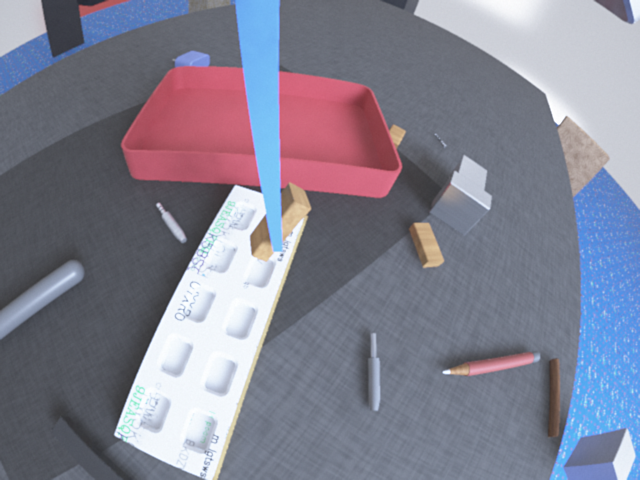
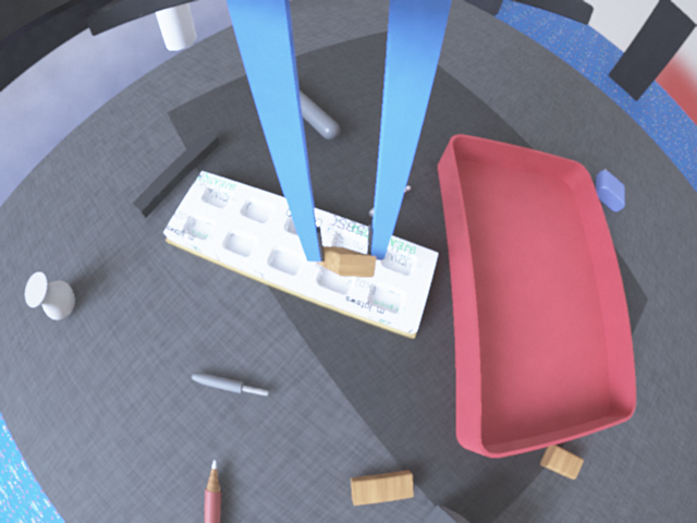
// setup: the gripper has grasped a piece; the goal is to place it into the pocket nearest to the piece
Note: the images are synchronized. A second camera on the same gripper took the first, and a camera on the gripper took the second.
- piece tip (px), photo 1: (258, 248)
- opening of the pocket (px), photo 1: (260, 269)
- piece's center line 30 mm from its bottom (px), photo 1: (289, 207)
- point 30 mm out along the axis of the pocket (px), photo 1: (262, 245)
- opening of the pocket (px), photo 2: (335, 279)
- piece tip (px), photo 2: (330, 255)
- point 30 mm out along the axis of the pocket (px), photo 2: (338, 262)
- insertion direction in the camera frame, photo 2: [-0.08, 0.37, 0.92]
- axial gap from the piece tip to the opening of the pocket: 34.5 mm
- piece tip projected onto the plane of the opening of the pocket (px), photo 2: (328, 275)
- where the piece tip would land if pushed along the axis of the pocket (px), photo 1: (256, 276)

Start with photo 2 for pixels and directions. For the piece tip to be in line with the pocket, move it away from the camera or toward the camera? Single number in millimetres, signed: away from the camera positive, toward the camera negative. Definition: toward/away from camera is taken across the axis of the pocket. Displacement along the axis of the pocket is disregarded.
-2.0

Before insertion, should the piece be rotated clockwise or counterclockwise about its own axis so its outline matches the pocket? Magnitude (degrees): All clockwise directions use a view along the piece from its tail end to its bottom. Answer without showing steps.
clockwise, 21°

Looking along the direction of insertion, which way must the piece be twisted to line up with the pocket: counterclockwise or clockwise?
clockwise

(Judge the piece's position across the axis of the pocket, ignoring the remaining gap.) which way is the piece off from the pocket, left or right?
left

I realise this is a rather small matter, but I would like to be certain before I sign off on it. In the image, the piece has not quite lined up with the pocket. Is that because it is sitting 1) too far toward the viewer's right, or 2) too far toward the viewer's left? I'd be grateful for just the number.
2

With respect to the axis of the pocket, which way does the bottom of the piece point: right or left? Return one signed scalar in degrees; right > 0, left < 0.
-20

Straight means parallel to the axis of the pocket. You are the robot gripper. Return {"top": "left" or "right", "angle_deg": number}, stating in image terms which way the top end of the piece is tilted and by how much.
{"top": "right", "angle_deg": 20}

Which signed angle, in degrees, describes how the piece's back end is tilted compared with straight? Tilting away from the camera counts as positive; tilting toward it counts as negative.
-28°

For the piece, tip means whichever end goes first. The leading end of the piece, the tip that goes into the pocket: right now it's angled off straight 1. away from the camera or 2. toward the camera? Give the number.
1
